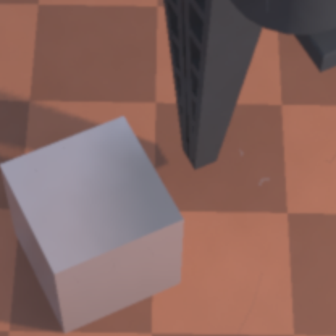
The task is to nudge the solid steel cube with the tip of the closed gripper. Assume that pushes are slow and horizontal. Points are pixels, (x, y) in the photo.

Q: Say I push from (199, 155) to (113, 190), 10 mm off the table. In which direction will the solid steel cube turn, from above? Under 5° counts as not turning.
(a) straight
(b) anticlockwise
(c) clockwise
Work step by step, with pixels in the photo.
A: In the photo, it goes mostly left.
The center of mass is at (93, 226). Projected to the push's height, it's at (95, 244).
The push's line passes above the center of mass.
Pushing left, above the center of mass, turns it counterclockwise.
Answer: b
